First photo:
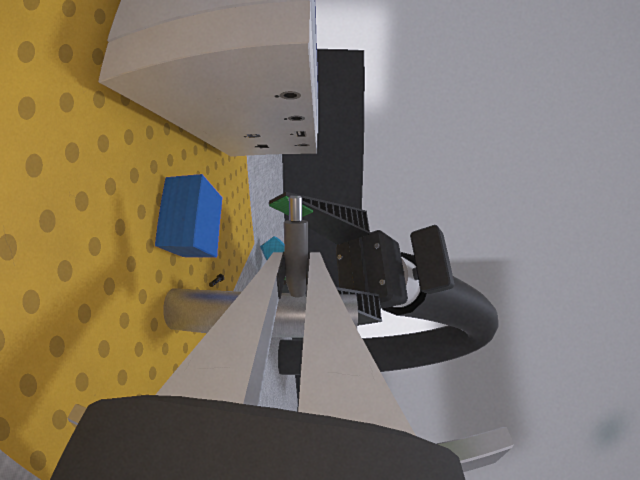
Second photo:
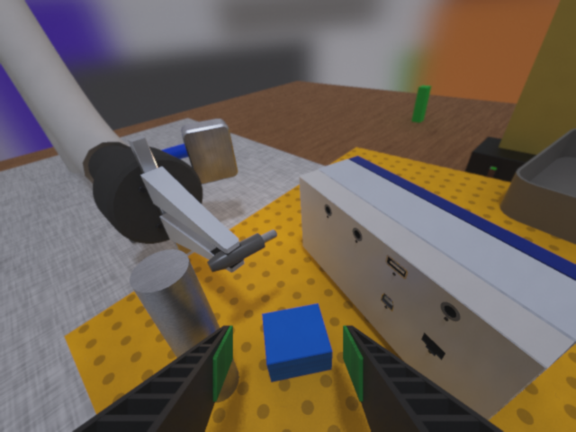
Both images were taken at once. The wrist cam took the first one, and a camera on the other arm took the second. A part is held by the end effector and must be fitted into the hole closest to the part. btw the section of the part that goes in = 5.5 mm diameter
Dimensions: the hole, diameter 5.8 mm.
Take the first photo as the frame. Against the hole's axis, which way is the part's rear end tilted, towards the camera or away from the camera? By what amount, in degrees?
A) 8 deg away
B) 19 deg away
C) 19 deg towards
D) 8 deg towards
A

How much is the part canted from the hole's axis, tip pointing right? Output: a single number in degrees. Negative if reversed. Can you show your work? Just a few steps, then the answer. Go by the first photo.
Tip at (295,195)
30 mm back along its center line: (296,264)
If it were straight, that would be at (295,267)
The difference has a component of 1.0 px right
At about 2.32 px/mm, that's 1.0 / 2.32 = 0.4 mm
Its rear end leans asin(0.4 / 30) = 1° that way, so its tip points left
Final answer: -1

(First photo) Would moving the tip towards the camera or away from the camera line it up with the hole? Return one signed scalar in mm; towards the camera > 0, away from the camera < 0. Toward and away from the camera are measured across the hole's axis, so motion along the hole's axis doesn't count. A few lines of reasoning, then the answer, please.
The first photo: tip at (295,195), hole at (290,95)
The second photo: tip at (275,232), hole at (328,210)
Let g be the gap along the axis, d the offset away from the first photo's camera, and s the offset to the right in the first photo
s ≈ 2.6 mm
In the first photo it looks 40.8 mm out along the axis: 0.92 g + 0.4 d = 40.8
In the second photo it looks 1.1 mm across the axis (down is positive): 0.73 d - 0.68 s = 1.1
Solving: g = 42.6 mm, d = 3.9 mm
Final answer: 3.9
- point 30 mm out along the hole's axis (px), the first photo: (289,163)
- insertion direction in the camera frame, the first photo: [0.00, -0.99, -0.11]
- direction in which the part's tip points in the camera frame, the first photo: [0.00, -0.97, -0.25]
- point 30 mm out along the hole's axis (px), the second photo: (290,224)
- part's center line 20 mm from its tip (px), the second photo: (247,247)
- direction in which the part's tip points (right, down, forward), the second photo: [0.80, -0.40, 0.44]
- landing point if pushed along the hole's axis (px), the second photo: (331,210)
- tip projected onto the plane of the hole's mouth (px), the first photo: (296,98)
